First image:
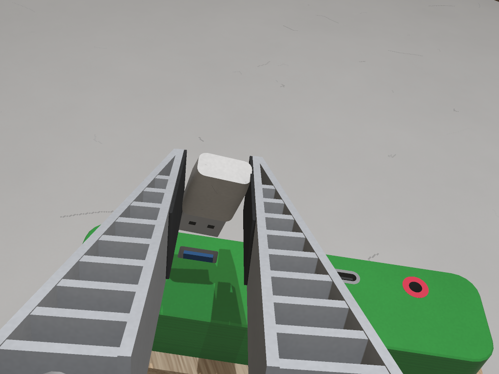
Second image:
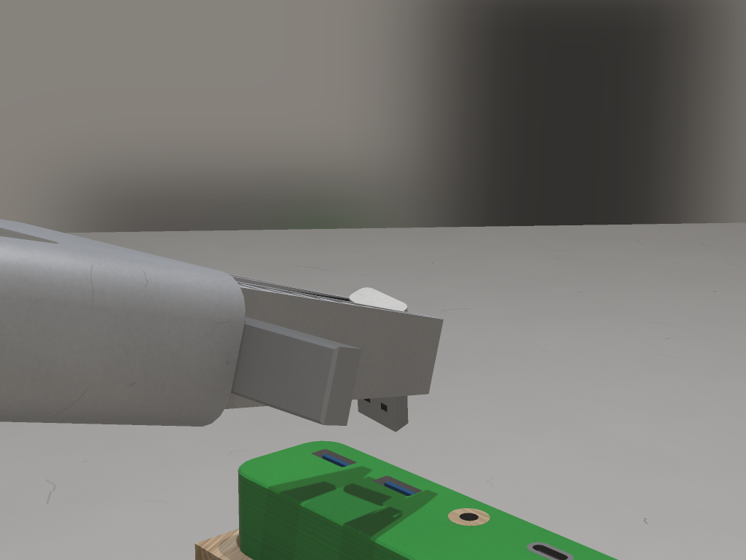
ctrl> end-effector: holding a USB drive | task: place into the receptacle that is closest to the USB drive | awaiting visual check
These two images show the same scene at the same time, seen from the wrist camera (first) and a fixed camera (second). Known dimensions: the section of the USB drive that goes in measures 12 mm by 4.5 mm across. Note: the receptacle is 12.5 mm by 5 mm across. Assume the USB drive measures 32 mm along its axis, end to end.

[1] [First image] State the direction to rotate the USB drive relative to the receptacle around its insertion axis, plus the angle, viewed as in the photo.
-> clockwise, 5°

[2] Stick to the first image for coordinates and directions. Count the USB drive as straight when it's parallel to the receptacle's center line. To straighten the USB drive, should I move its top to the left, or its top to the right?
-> Top to the left

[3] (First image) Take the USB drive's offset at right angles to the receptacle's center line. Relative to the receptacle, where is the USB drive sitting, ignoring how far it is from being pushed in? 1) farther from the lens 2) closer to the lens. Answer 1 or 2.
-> 2

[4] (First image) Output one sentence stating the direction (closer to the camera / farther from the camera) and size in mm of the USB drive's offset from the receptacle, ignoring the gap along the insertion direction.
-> The USB drive is 5.0 mm closer to the camera.

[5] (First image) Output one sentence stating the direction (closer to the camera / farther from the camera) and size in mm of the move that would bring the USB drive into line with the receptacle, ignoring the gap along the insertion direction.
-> Move it 5.0 mm farther from the camera.

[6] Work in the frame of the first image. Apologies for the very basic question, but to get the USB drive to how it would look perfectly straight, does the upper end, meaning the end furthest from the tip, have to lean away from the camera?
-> Yes

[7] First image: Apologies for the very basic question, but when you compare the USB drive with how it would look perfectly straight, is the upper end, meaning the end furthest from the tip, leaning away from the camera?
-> No
